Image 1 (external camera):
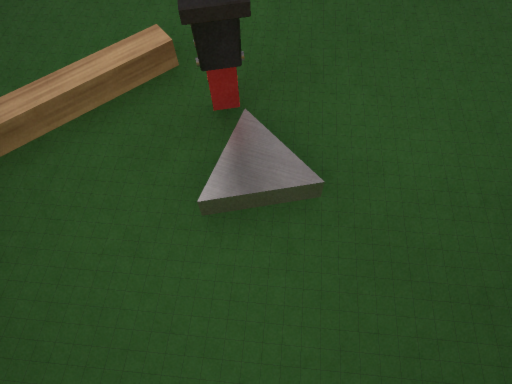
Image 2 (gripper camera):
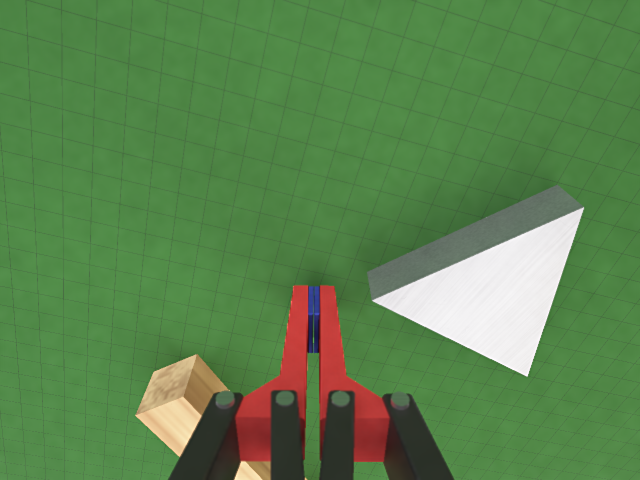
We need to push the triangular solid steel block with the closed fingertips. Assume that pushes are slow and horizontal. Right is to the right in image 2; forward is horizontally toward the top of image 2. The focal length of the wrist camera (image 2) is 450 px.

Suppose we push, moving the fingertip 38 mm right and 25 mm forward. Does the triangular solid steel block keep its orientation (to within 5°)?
No
